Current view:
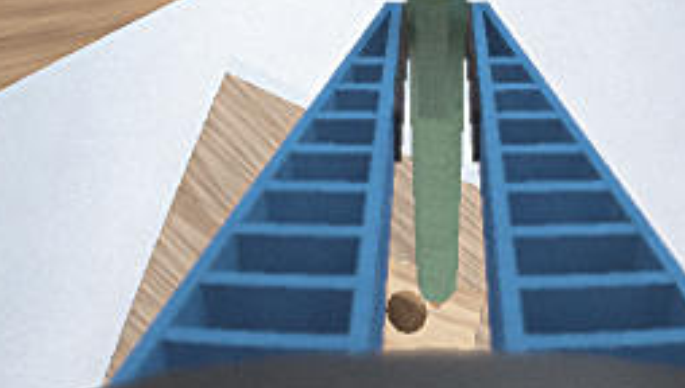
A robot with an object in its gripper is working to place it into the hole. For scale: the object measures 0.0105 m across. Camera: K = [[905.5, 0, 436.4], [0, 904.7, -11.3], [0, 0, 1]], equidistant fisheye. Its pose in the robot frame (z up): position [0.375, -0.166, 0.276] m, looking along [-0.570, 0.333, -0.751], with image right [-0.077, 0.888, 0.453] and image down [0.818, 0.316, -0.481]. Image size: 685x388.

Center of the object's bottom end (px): [436, 308]
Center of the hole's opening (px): [406, 311]
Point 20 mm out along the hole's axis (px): [439, 297]
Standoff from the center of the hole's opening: 11.6 mm
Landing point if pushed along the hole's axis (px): [418, 315]
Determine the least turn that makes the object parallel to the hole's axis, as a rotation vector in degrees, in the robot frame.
[-28, 11, 0]
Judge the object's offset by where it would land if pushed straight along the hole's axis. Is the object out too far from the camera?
Yes
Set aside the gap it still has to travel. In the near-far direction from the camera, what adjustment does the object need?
Move it nearer the camera.
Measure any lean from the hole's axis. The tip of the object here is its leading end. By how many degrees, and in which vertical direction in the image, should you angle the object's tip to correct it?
24° up
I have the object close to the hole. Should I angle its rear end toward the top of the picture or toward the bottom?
Bottom
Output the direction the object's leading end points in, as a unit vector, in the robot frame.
[0.19, 0.46, -0.87]
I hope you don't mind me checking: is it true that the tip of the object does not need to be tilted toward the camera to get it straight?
No
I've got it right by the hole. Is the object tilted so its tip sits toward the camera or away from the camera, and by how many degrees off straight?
Tip away from the camera, 19°
